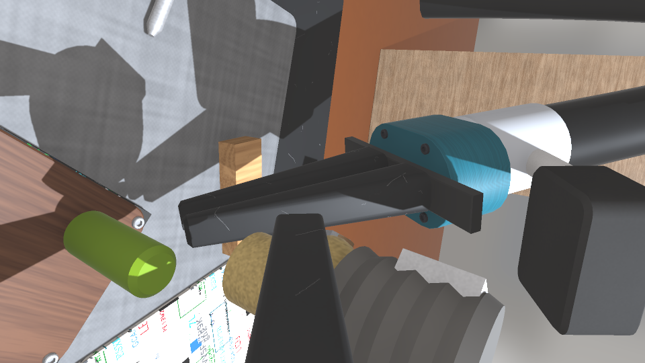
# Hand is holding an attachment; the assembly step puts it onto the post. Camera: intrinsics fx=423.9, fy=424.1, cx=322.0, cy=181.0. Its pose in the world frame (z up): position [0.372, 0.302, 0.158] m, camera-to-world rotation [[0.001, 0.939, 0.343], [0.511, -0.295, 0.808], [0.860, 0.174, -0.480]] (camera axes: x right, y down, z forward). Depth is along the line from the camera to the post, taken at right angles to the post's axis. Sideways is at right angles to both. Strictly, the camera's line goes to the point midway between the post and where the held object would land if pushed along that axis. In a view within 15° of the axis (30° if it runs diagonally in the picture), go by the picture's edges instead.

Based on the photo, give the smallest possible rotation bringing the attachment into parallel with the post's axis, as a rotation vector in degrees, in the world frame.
[0, 0, 0]

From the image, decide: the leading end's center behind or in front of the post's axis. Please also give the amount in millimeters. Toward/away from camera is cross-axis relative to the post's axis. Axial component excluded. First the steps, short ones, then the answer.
Leading end at [249, 267], post at [157, 273]
Gap along the axis ≈ 28.0 mm
Pushed straight on, it lands at [190, 238]
Its miss has a component of 9.4 px away from the viewer
Scale that way ≈ 2.13 px/mm
Offset = 9.4 / 2.13 = 4.4 mm
=> Behind, 4.4 mm

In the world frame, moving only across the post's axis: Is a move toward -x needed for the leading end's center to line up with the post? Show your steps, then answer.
Move toward the bottom of the picture ≈ 15.0 mm, along [0.69, -0.72, -0.09]
Move away from the viewer ≈ -4.4 mm, along [0.72, 0.69, 0.00]
x: 15.0 × 0.69 + -4.4 × 0.72 = 7.2 mm
=> No

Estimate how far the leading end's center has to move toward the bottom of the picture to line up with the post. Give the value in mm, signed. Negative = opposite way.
+15.0

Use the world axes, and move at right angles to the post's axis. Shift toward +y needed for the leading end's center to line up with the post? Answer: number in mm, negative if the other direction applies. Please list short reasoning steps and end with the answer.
Move toward the bottom of the picture ≈ 15.0 mm, along [0.69, -0.72, -0.09]
Move away from the viewer ≈ -4.4 mm, along [0.72, 0.69, 0.00]
y: 15.0 × -0.72 + -4.4 × 0.69 = -13.8 mm
=> -13.8

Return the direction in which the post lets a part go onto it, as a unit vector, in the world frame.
[-0.06, 0.07, -1.00]
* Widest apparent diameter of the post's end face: 47 px
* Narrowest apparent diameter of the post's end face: 31 px
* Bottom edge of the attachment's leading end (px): [230, 301]
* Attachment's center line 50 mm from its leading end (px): [395, 338]
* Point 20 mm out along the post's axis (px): [198, 297]
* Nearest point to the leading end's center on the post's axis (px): [216, 308]
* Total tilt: 0°
